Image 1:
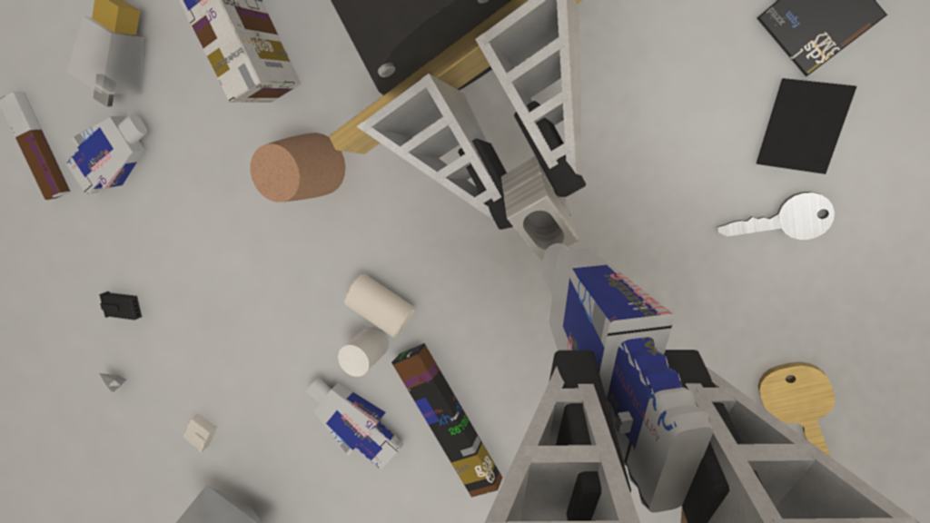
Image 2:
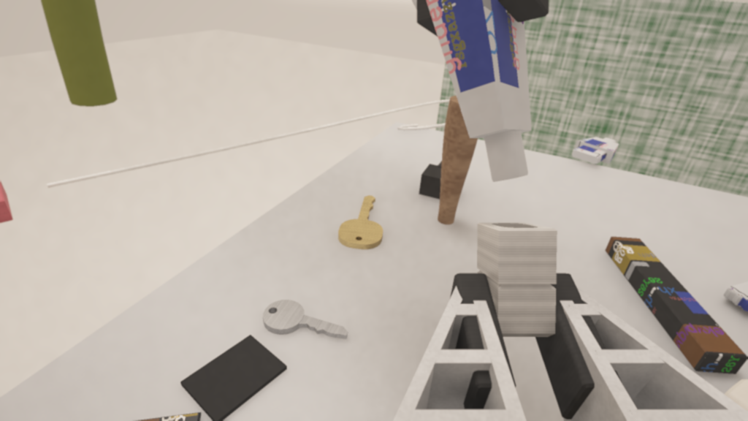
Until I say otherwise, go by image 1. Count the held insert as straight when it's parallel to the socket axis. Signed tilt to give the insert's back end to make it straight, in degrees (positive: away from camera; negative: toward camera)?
+3°
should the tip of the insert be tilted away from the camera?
no
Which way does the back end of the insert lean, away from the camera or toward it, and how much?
Toward the camera, 3 degrees.
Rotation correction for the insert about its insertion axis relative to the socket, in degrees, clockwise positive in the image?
-36
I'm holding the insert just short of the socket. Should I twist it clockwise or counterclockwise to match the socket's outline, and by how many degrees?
Counterclockwise, 36 degrees.
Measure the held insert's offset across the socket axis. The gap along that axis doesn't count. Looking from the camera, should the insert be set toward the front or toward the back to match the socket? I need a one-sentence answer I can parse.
It should be set toward the front.
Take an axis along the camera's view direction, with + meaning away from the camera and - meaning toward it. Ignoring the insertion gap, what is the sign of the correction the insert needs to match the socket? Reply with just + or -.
-
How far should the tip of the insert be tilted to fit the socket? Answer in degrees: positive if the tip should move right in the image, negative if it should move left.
+11°
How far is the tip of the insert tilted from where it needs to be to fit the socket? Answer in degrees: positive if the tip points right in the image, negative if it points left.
-11°
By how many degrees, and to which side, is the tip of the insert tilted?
11° to the left
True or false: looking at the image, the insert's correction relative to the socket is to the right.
False
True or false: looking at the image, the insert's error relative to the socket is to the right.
True
